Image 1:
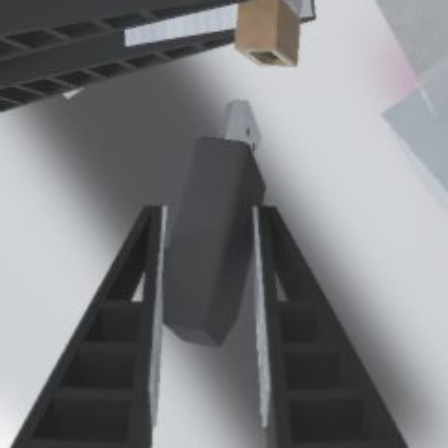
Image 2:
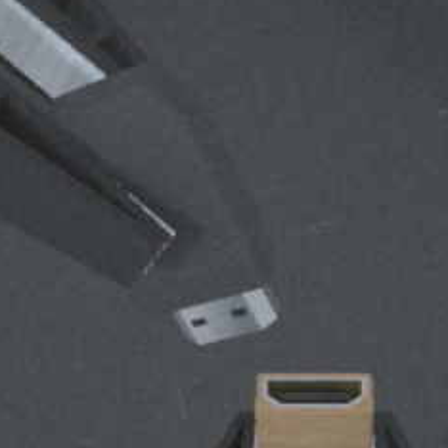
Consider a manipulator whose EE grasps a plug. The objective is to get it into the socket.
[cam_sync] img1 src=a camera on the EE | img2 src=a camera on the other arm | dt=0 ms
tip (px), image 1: (243, 117)
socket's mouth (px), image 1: (267, 58)
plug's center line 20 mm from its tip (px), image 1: (219, 219)
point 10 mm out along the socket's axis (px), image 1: (263, 108)
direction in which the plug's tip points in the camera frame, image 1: [0.22, -0.89, 0.41]
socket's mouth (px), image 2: (314, 392)
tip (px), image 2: (233, 327)
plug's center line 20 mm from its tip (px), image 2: (171, 221)
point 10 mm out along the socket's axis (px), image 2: (314, 343)
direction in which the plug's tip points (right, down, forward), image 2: [0.35, 0.67, 0.65]
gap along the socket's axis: 1.3 cm
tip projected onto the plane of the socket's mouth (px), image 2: (238, 393)
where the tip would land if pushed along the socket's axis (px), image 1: (249, 45)
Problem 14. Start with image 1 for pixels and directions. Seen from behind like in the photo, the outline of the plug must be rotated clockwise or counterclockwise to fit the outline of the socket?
counterclockwise
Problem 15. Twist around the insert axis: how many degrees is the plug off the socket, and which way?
4°, clockwise
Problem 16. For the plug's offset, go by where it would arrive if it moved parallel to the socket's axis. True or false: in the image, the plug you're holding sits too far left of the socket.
True
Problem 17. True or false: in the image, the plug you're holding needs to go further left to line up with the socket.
False
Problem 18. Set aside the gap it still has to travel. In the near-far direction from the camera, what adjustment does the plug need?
Move it farther from the camera.
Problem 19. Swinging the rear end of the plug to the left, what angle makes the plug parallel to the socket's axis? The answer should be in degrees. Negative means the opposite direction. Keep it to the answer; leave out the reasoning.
-7
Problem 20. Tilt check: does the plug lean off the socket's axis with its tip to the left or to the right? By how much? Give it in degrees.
right, 7°
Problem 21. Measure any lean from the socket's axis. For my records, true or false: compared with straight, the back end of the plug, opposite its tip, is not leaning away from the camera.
True
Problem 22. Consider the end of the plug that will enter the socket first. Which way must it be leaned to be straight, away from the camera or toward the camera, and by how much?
Toward the camera, 19°
